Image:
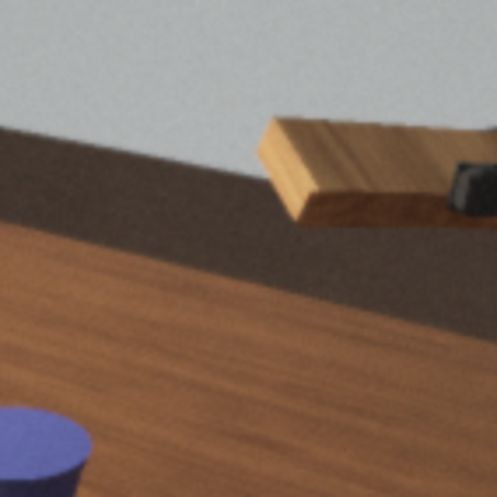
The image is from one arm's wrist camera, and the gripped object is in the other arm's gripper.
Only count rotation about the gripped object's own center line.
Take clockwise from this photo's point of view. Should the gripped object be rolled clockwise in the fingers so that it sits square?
No
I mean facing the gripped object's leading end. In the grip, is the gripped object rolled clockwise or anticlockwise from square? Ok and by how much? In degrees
Clockwise, 26.1°
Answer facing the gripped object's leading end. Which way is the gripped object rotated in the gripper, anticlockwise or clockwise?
Clockwise
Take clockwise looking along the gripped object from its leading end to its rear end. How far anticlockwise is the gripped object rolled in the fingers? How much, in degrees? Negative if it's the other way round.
-26.1
